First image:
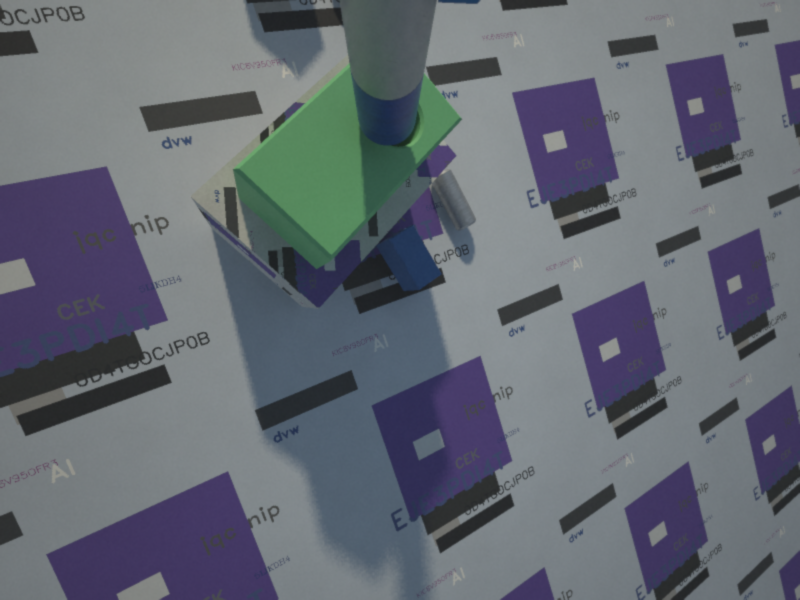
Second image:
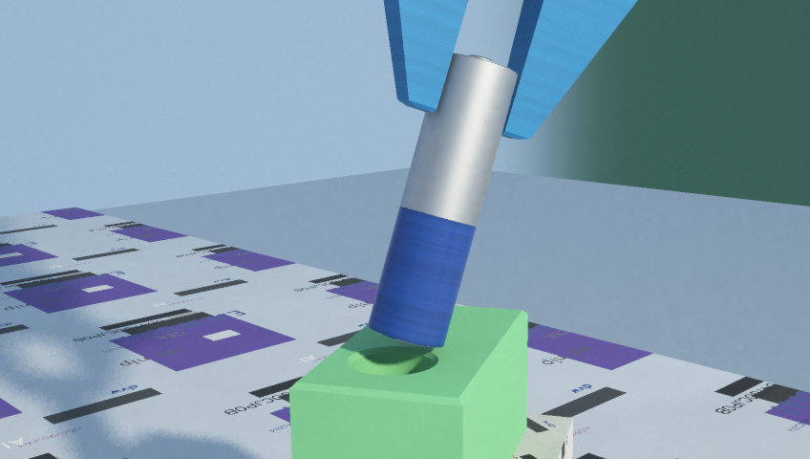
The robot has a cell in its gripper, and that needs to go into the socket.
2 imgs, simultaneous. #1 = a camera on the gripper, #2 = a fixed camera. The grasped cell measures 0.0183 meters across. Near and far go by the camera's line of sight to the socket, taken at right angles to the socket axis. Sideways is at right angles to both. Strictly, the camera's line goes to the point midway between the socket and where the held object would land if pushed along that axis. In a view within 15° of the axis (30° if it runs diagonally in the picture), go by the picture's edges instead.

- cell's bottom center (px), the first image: (386, 117)
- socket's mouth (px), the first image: (395, 117)
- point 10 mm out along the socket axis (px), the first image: (406, 102)
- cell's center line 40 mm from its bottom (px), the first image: (387, 29)
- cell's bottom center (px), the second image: (405, 336)
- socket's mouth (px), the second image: (392, 360)
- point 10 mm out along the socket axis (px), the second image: (391, 317)
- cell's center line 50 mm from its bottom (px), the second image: (462, 127)
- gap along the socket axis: 4.2 mm
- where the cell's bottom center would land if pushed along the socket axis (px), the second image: (405, 354)
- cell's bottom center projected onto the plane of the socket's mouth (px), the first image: (382, 122)

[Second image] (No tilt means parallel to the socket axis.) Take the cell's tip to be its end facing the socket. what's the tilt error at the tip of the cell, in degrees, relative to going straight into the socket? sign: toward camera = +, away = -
+9°

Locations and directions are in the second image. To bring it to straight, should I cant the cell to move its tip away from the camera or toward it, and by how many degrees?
Tip away from the camera, 9°

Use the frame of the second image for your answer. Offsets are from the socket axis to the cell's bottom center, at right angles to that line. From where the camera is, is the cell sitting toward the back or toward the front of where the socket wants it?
back

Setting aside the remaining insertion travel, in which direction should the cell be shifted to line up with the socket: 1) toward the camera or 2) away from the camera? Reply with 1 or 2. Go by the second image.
1

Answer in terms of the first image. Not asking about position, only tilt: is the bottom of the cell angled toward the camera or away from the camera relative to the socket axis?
away

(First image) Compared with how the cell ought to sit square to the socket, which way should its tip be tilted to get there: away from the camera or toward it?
Toward it
